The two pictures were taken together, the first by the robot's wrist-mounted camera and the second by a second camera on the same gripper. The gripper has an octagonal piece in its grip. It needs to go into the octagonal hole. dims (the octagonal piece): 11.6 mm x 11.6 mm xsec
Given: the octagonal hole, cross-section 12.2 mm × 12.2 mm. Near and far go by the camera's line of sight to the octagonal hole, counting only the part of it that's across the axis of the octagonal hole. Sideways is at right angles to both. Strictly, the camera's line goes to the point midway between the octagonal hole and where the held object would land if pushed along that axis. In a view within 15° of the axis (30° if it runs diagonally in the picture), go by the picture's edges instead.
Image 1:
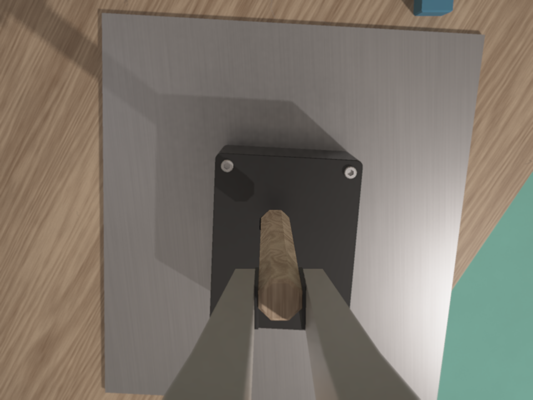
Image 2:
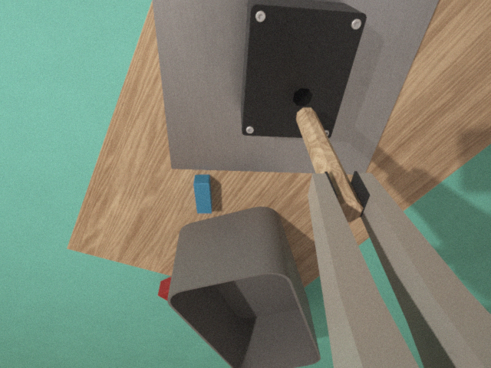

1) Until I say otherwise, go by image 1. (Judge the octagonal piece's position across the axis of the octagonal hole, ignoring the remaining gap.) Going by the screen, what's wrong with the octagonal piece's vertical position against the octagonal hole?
It's high

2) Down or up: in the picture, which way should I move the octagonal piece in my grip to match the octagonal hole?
down

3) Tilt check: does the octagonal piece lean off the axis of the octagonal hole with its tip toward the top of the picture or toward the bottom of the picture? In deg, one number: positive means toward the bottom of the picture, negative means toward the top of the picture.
0

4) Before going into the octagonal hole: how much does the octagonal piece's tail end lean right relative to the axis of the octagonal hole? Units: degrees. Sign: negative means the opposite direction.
0

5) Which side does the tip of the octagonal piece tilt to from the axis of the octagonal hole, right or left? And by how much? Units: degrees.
0°
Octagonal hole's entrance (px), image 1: [273, 224]
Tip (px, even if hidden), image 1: [275, 222]
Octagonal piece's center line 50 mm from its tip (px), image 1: [277, 260]
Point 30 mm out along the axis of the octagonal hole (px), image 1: [274, 243]
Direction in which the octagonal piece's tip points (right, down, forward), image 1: [0.00, -0.20, 0.98]
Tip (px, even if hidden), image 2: [305, 115]
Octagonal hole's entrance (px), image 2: [302, 97]
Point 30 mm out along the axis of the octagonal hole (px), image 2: [312, 119]
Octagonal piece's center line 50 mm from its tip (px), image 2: [326, 163]
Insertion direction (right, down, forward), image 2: [-0.05, -0.63, 0.77]
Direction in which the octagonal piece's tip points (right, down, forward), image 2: [-0.05, -0.63, 0.77]
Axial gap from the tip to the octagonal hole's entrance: 16.1 mm
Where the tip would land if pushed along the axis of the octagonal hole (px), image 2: [300, 104]
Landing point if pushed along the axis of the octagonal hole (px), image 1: [274, 214]
